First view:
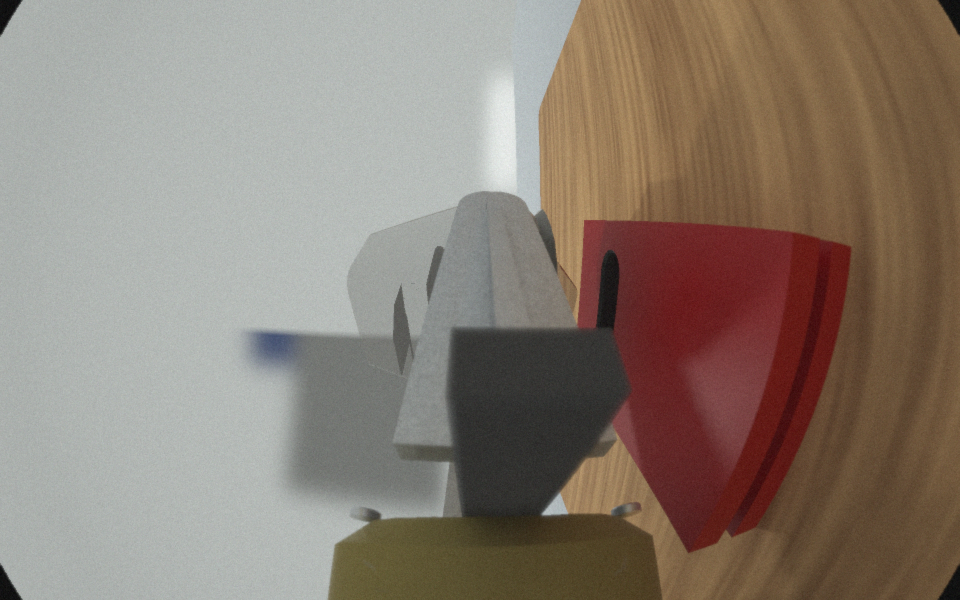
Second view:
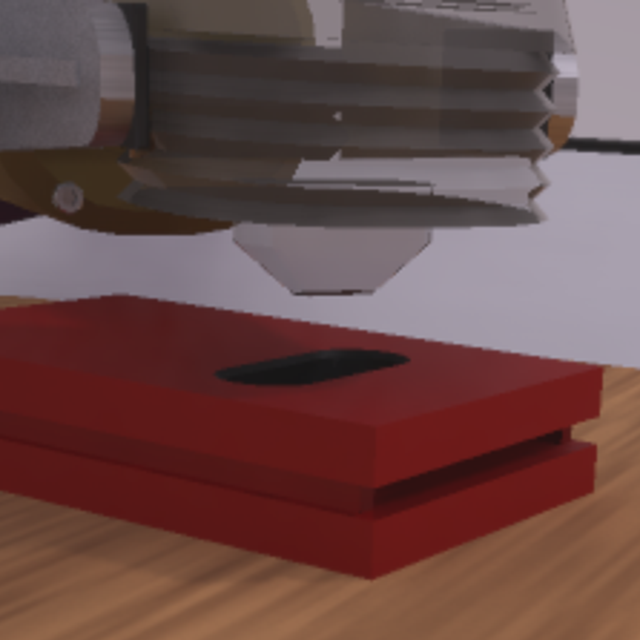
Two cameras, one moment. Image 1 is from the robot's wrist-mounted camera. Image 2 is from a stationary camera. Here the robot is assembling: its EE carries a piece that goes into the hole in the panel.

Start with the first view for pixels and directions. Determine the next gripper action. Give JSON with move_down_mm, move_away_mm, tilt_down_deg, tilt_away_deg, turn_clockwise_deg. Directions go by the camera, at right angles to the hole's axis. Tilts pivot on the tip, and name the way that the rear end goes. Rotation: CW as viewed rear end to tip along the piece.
{"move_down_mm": 0.6, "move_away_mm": -2.6, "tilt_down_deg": 1, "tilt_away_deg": -1, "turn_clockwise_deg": -25}
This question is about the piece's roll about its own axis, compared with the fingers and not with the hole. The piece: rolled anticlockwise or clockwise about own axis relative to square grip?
Anticlockwise
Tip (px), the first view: (573, 304)
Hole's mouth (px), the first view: (606, 306)
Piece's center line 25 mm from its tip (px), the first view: (493, 302)
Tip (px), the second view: (332, 293)
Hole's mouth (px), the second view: (315, 366)
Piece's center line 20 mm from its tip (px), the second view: (337, 140)
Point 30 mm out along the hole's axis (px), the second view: (319, 141)
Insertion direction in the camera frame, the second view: [-0.05, 0.93, 0.36]
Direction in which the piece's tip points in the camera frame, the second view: [-0.06, 0.93, 0.37]
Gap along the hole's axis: 10.4 mm
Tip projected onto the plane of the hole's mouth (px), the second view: (331, 368)
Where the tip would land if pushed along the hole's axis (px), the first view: (603, 304)
